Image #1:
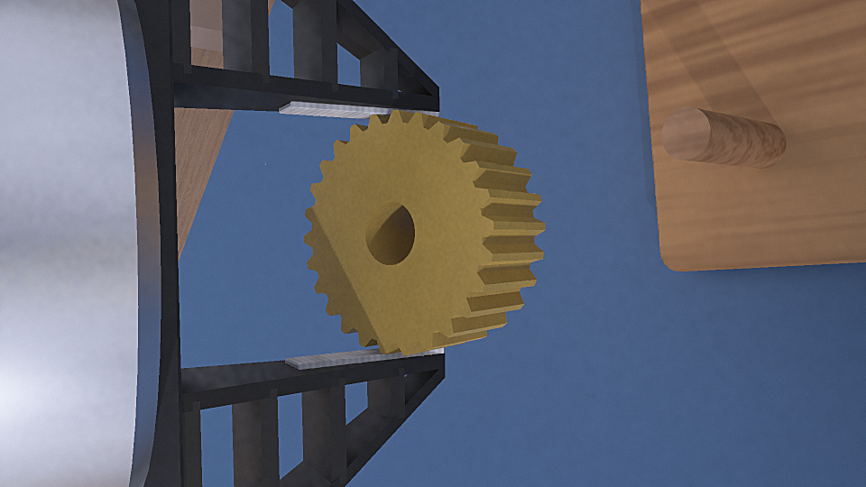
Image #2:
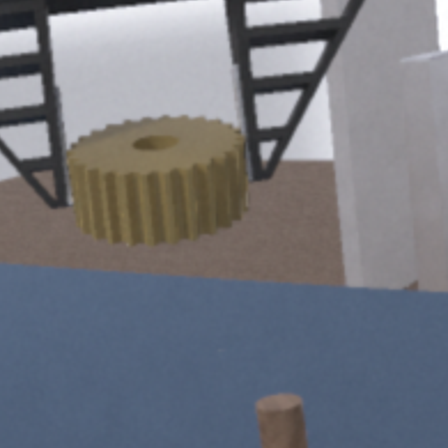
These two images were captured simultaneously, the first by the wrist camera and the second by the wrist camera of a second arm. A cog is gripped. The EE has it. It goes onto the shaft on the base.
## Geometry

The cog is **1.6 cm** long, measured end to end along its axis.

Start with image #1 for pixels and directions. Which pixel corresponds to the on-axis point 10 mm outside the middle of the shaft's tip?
[657, 129]
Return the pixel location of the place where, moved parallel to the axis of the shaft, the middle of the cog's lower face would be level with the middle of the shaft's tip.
[582, 231]
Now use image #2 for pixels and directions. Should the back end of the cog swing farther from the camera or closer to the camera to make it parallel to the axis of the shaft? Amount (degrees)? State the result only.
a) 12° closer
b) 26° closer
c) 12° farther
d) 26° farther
c
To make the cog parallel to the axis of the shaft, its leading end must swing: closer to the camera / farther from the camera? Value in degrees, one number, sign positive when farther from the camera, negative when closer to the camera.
-12
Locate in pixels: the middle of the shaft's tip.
[278, 402]
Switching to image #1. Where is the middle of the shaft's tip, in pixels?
[685, 133]
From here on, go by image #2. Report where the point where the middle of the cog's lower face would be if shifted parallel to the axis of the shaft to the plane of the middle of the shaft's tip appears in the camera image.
[185, 381]
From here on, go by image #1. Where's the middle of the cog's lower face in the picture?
[446, 233]
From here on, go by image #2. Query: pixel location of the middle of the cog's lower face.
[162, 210]
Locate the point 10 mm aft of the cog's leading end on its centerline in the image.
[158, 169]
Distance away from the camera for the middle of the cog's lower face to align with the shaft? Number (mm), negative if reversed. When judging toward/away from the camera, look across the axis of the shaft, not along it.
-23.1
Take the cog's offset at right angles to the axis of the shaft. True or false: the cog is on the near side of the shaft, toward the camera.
False
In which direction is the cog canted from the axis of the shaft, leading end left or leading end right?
left
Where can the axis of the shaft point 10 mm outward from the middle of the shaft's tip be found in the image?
[273, 358]
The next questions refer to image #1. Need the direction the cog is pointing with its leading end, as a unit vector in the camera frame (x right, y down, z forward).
[0.59, -0.01, 0.81]
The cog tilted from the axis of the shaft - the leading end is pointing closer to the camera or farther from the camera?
farther
